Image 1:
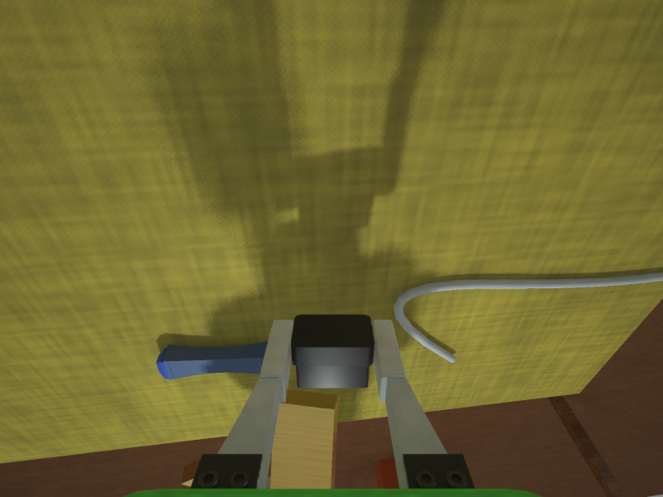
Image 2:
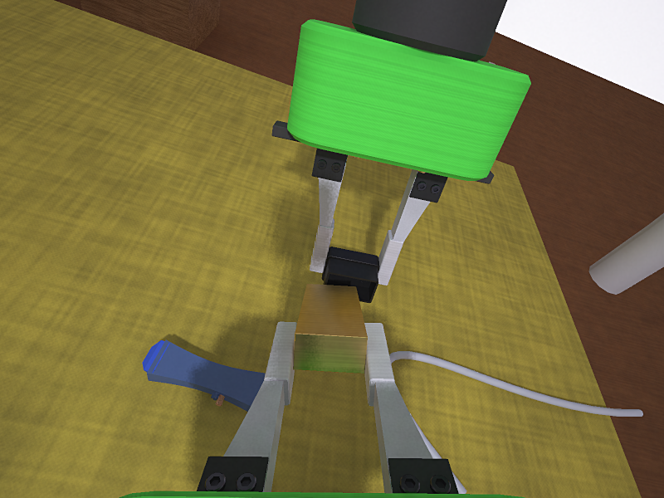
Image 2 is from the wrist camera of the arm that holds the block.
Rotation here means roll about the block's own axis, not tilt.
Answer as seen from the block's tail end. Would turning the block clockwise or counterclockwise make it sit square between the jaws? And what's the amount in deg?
3 degrees counterclockwise

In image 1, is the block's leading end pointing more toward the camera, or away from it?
Toward
